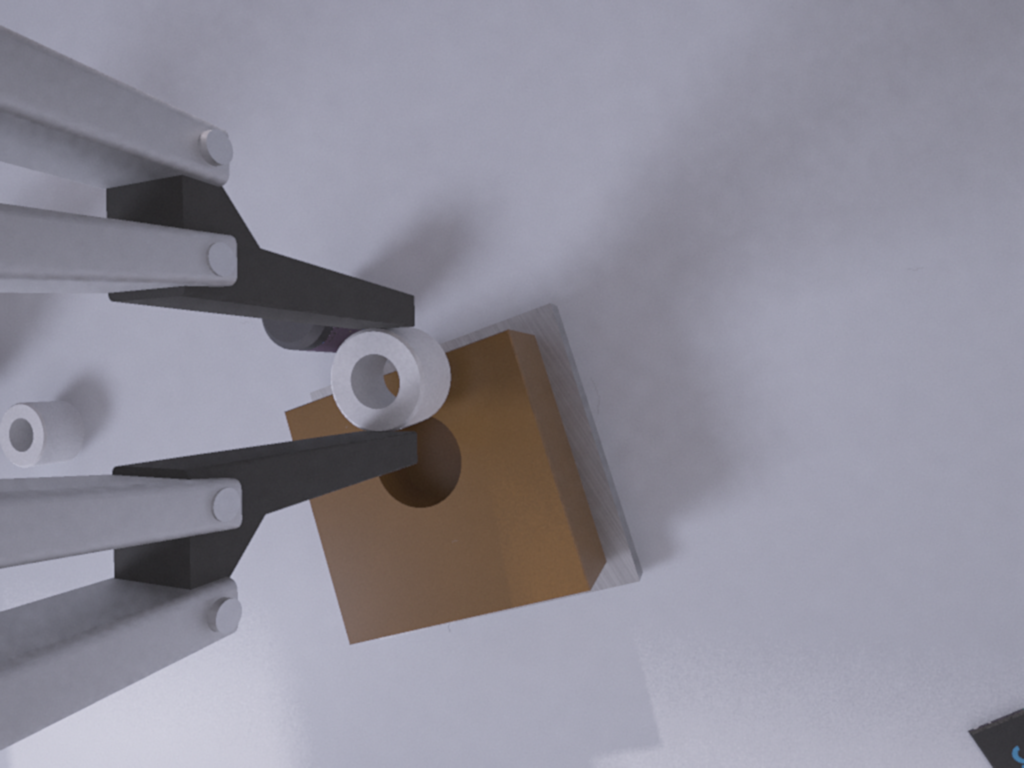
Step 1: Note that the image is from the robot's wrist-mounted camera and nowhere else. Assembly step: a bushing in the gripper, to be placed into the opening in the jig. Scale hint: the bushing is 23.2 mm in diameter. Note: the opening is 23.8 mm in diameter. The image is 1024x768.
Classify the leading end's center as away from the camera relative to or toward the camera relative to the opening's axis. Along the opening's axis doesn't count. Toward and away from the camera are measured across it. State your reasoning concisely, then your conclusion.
Leading end at x=405, y=375, opening at x=417, y=460
Gap along the axis ≈ 6.8 mm
Pushed straight in, it lands at x=418, y=375
Its miss has a component of 12.7 px toward the camera
Scale that way ≈ 3.62 px/mm
Offset = 12.7 / 3.62 = 3.5 mm
Answer: Toward
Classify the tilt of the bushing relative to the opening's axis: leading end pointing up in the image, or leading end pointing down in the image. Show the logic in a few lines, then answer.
Leading end at x=405, y=375
10 mm back along its center line: x=385, y=379
If it were straight, that would be at x=385, y=375
The difference has a component of 4.3 px down in the image
At about 4.43 px/mm, that's 4.3 / 4.43 = 1.0 mm
Its tail end leans asin(1.0 / 10) = 6° that way, so its leading end points up in the image
Answer: Up
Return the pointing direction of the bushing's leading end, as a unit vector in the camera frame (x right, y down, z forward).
[0.30, -0.11, 0.95]
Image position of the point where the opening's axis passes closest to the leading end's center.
x=405, y=464
